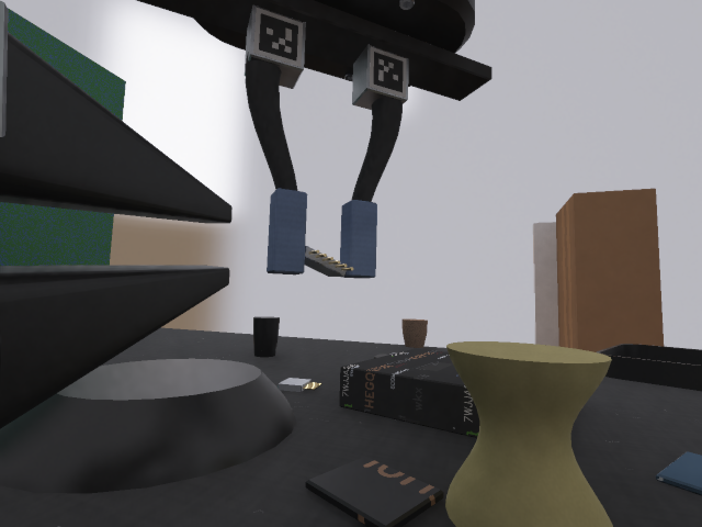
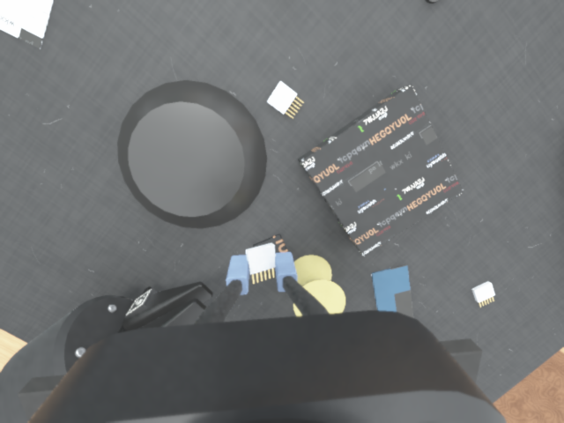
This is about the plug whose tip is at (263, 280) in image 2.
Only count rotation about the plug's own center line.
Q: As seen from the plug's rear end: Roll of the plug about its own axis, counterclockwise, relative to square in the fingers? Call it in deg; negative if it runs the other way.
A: 21
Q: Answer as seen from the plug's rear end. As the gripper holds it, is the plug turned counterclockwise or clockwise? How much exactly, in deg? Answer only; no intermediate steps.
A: Counterclockwise, 21 deg
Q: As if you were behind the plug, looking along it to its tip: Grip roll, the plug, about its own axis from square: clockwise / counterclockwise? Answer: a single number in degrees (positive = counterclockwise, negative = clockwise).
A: 21
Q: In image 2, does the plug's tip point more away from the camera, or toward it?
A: Away
